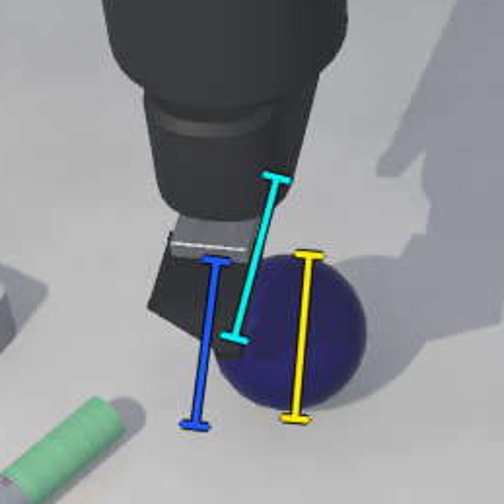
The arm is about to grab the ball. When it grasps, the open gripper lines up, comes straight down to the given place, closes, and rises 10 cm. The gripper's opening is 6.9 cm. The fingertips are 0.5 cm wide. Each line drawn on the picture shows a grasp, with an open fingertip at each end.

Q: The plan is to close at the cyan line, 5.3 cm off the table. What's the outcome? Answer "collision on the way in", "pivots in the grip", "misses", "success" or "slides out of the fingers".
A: misses
